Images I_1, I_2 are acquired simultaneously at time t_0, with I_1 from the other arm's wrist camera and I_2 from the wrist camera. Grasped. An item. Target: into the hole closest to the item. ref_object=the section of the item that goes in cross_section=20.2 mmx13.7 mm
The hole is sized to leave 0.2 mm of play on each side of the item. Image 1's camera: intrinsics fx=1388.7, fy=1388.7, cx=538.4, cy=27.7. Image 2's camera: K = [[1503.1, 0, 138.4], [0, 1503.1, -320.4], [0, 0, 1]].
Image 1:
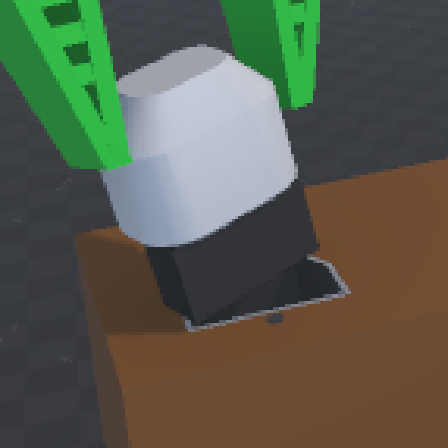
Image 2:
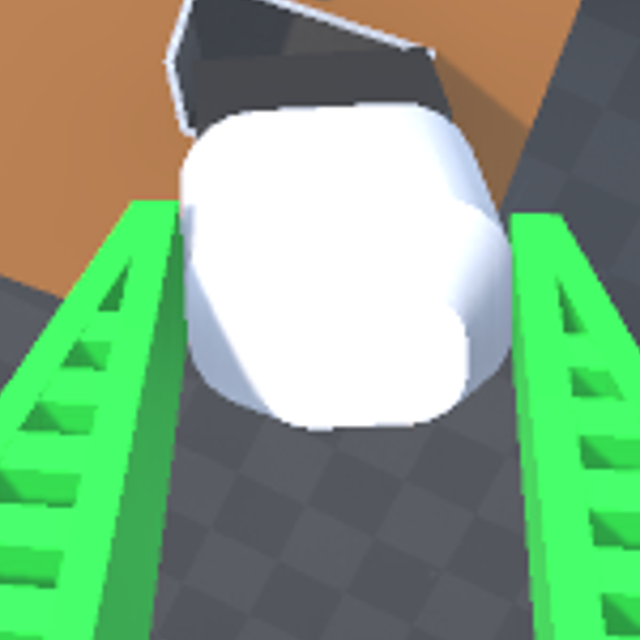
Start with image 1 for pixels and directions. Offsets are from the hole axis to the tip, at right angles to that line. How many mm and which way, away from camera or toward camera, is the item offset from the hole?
1.0 mm away from the camera.
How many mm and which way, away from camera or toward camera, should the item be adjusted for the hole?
1.0 mm toward the camera.
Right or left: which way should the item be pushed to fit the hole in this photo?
It should be pushed to the right.
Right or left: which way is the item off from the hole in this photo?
It's off to the left.
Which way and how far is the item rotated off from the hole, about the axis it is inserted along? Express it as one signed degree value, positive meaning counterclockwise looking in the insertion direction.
+20°
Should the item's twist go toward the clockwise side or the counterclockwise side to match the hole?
clockwise
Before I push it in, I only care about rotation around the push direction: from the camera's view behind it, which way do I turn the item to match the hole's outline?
Clockwise
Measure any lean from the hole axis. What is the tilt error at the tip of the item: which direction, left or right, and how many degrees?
Right, 9°
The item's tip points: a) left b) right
b
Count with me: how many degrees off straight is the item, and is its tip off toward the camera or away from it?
3 degrees, away from the camera.
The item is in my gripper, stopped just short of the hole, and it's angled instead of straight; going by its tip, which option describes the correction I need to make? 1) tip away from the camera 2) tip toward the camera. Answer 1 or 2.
2
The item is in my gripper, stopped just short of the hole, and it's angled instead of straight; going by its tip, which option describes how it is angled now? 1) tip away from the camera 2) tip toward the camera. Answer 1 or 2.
1
